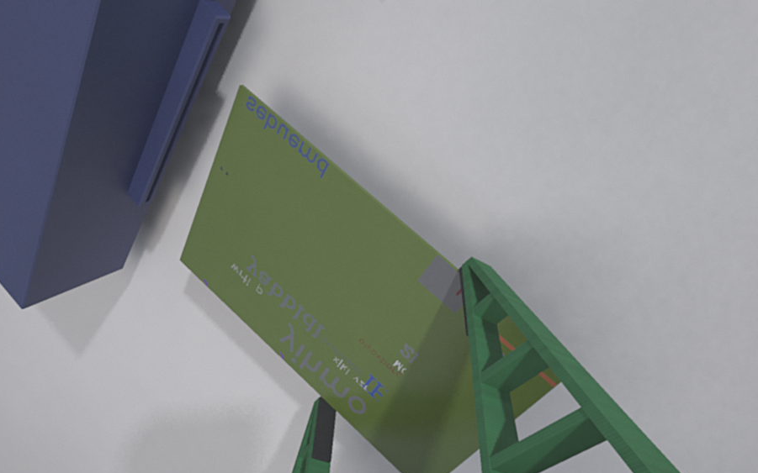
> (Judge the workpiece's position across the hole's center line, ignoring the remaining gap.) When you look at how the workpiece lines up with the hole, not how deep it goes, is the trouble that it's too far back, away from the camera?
Yes
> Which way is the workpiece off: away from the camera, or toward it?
away
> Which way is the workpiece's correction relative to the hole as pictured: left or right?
Right
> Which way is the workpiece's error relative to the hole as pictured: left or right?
Left
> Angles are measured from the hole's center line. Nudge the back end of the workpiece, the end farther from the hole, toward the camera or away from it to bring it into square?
Away from it
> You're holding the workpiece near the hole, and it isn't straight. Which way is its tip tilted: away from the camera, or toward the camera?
away
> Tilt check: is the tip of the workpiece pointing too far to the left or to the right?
left
